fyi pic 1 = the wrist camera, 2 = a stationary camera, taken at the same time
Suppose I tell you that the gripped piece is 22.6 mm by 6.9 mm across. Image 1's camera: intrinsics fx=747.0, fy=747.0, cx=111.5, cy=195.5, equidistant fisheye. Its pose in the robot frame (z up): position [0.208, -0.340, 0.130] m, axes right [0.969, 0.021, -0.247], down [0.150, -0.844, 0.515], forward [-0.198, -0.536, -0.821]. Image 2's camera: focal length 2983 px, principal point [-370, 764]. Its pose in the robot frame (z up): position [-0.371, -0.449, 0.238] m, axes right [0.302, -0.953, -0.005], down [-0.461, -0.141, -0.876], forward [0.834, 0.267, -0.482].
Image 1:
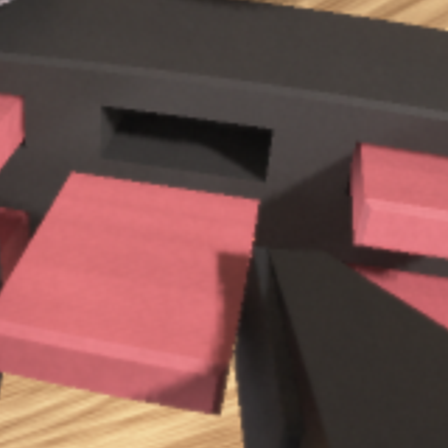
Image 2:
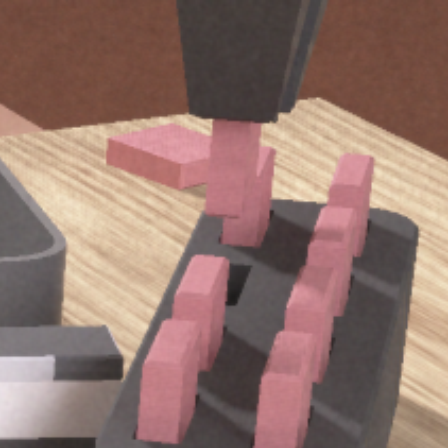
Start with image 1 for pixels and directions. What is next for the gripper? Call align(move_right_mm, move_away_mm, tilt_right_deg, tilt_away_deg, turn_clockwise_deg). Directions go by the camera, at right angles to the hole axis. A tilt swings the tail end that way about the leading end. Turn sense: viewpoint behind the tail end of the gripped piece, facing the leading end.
align(-0.3, 0.1, 0, 0, 0)
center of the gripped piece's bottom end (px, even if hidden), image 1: [163, 206]
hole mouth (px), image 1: [183, 144]
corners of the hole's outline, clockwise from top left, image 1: [100, 105], [273, 129], [265, 182], [99, 158]
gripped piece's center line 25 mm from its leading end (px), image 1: [112, 345]
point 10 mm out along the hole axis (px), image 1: [171, 179]
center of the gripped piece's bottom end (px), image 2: [230, 201]
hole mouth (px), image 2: [222, 283]
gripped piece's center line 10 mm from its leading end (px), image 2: [235, 150]
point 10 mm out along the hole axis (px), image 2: [226, 234]
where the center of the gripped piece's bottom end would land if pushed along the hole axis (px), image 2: [222, 282]
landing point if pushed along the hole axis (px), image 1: [186, 144]
